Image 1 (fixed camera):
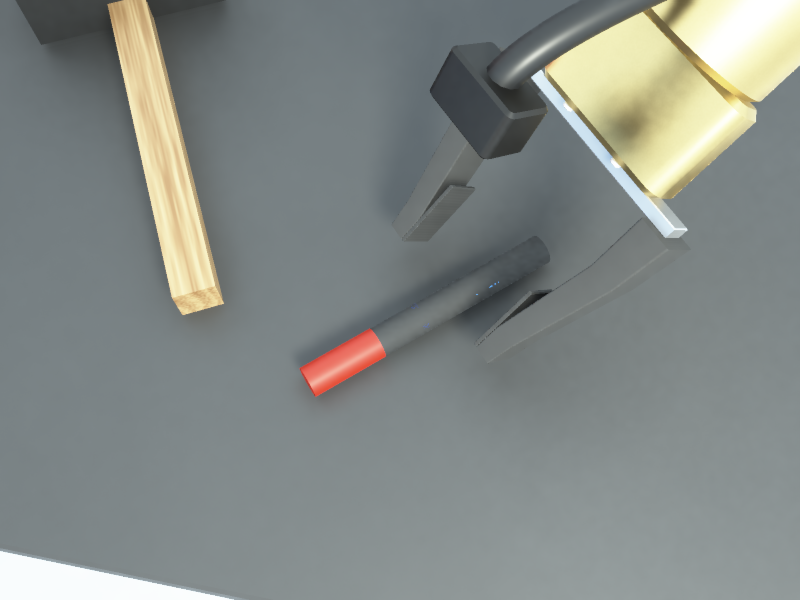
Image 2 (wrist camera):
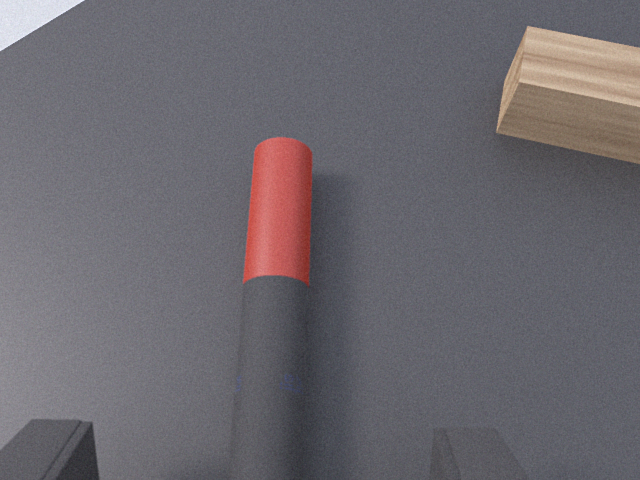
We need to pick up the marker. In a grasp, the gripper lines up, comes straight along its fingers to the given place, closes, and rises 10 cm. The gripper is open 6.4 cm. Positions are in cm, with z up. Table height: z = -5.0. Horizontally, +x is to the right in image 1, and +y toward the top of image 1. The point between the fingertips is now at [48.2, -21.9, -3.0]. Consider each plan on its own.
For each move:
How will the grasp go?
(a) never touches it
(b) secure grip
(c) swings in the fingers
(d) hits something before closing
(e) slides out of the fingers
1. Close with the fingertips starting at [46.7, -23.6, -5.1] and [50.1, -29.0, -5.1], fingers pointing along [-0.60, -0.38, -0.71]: d
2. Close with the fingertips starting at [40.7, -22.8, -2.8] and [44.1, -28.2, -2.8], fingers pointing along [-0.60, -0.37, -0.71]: e
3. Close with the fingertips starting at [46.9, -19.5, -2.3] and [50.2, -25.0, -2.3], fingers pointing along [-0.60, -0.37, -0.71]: a
